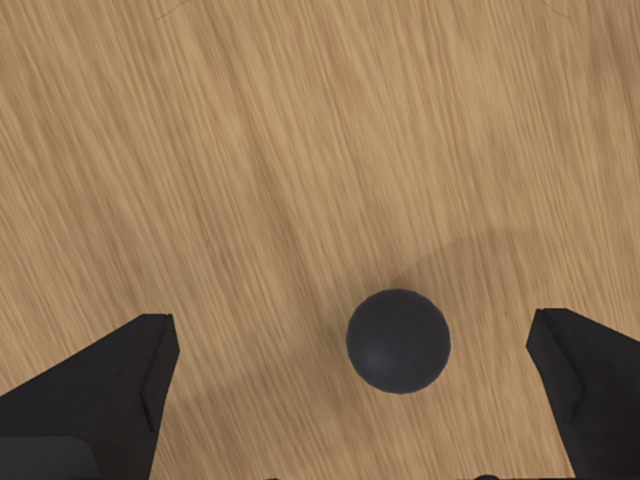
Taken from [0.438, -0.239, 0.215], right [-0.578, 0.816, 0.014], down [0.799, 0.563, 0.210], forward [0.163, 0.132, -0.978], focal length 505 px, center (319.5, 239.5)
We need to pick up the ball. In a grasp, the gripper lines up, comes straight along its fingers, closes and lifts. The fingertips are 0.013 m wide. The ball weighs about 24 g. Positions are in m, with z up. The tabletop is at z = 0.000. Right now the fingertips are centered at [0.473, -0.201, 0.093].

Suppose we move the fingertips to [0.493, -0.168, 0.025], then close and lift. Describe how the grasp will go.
It's held firmly, and lifts cleanly.

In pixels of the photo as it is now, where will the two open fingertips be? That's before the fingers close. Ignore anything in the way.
[265, 349] and [490, 346]

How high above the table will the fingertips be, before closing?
0.025 m
